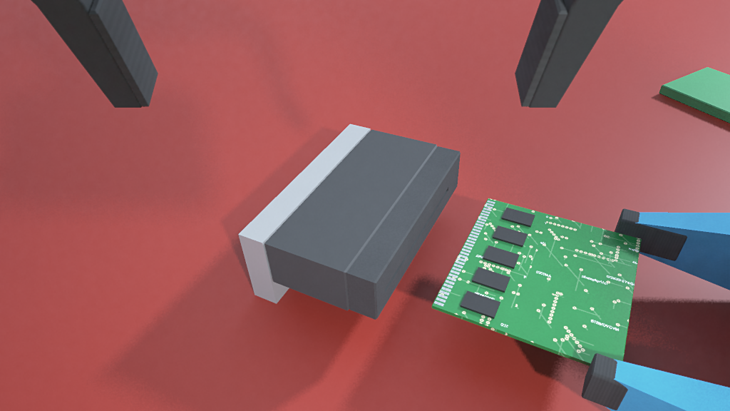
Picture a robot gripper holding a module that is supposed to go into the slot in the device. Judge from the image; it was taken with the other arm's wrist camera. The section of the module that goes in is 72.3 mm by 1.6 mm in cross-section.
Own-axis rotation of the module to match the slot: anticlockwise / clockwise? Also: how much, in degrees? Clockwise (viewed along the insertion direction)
0.0 degrees
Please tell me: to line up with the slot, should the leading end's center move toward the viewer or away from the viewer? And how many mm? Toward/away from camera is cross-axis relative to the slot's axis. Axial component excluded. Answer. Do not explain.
0 mm
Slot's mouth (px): (420, 234)
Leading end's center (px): (462, 247)
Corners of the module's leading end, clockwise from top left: (487, 199), (486, 202), (432, 305), (433, 302)
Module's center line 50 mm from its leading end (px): (584, 284)
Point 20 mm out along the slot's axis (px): (463, 247)
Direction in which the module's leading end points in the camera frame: [-0.89, -0.27, 0.38]
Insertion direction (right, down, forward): [-0.89, -0.26, 0.38]
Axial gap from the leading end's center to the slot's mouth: 20 mm
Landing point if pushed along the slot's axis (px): (420, 234)
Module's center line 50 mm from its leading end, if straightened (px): (584, 284)
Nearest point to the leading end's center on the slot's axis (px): (462, 247)
